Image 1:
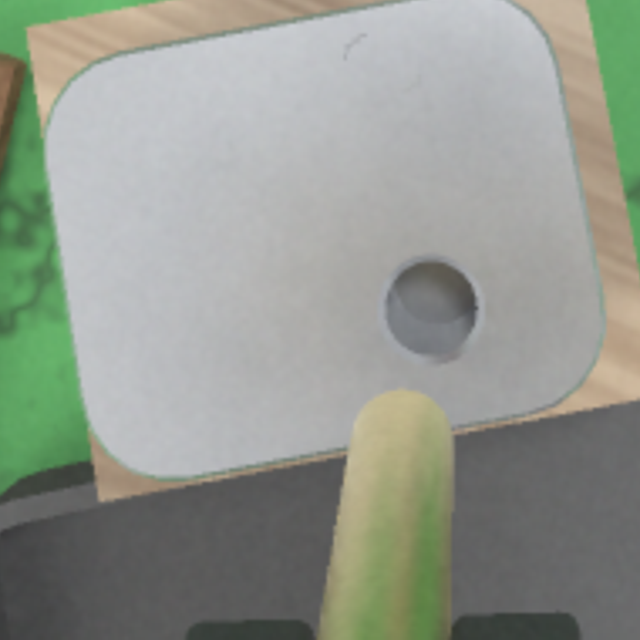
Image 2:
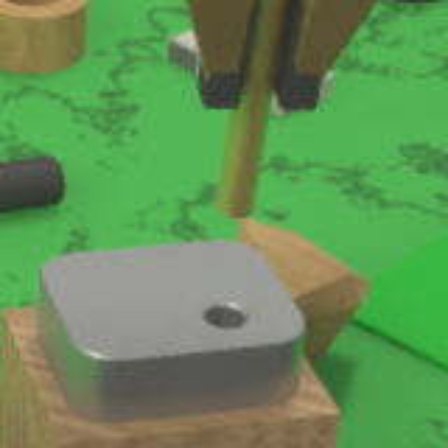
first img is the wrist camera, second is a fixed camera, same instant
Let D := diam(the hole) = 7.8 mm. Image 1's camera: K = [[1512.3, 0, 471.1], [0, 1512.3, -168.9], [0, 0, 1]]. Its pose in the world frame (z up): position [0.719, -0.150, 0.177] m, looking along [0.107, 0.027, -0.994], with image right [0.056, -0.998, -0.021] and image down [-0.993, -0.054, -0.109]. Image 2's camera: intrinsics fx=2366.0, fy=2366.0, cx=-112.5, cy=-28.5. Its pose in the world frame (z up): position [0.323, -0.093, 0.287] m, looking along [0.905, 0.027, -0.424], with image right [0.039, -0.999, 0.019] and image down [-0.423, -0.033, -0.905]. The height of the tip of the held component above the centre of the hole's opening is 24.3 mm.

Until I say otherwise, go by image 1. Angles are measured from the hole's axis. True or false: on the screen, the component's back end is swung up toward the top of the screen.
False
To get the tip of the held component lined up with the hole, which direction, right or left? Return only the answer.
right
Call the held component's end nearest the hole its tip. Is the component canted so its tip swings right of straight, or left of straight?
Left
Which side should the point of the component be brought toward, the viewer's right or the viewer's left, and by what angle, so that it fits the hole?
The viewer's right, 2°
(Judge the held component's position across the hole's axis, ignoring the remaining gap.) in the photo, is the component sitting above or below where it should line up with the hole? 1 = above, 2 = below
2
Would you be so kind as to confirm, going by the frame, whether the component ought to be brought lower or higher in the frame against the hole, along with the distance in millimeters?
Higher, 3.4 mm
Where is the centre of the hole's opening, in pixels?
[430, 309]
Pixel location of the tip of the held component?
[402, 435]
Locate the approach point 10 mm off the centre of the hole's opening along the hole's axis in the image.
[424, 336]
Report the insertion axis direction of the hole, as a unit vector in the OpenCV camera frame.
[0.02, 0.11, 0.99]
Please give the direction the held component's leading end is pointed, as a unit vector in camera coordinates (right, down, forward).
[-0.01, -0.01, 1.00]
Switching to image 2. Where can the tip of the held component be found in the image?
[234, 210]
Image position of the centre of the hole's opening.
[225, 314]
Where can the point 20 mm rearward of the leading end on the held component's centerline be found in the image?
[249, 119]
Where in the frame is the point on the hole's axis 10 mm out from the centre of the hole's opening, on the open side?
[229, 268]
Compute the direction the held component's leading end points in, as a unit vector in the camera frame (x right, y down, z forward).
[-0.05, 0.85, 0.53]
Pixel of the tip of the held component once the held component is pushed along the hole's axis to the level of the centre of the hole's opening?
[223, 325]
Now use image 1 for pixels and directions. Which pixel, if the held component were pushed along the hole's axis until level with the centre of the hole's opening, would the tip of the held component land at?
[421, 351]
